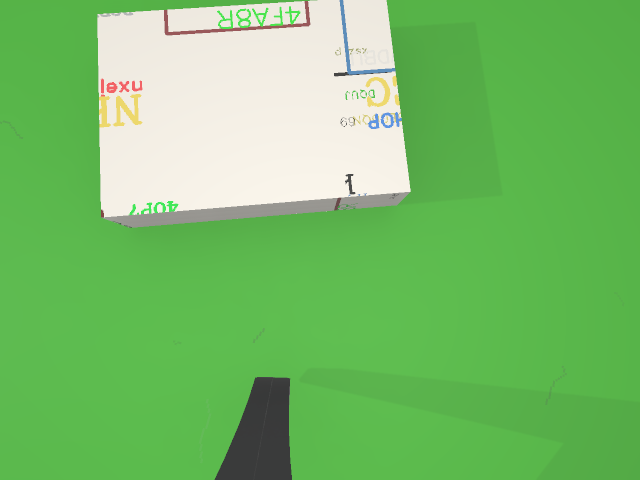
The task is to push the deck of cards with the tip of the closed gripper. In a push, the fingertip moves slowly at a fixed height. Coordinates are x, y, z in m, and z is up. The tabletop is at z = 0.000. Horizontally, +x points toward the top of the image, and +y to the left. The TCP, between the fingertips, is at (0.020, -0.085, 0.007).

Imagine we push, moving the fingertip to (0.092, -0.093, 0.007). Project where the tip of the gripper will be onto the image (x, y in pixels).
(299, 153)

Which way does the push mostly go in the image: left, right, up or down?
up

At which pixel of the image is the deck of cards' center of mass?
(254, 114)

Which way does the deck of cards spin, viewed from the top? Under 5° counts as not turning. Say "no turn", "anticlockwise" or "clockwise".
anticlockwise
